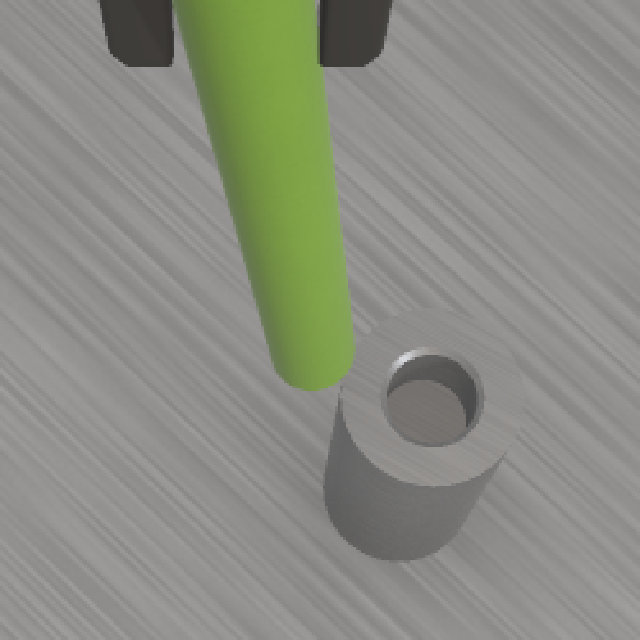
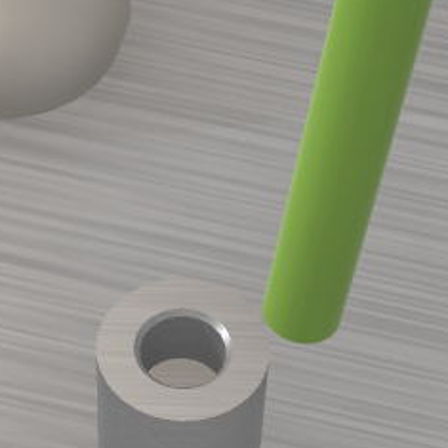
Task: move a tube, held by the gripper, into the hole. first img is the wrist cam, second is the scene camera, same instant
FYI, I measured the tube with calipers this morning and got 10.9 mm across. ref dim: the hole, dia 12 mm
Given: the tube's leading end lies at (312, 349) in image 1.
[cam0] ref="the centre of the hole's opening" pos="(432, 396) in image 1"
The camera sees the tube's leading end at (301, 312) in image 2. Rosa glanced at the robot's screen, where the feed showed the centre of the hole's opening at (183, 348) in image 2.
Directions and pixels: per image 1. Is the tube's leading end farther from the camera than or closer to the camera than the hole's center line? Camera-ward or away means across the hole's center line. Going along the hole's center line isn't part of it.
Farther
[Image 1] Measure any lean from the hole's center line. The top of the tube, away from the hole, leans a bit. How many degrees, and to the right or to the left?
6° to the left
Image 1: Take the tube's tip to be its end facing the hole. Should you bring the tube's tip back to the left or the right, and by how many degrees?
The left, 6°
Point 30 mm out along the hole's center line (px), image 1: (464, 312)
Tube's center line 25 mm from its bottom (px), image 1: (297, 273)
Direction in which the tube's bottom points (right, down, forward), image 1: [0.11, 0.14, 0.98]
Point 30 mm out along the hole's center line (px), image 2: (188, 210)
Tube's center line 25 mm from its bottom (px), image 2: (334, 189)
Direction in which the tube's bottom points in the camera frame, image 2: [-0.11, 0.56, 0.82]
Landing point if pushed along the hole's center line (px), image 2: (299, 329)
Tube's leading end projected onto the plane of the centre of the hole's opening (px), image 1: (311, 360)
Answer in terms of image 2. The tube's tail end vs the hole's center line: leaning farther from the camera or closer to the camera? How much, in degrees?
3 degrees farther
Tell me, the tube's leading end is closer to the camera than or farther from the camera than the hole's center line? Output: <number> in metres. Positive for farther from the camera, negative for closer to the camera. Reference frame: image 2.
0.0046
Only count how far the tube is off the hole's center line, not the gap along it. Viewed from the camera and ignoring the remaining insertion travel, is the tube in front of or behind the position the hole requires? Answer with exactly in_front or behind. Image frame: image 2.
behind
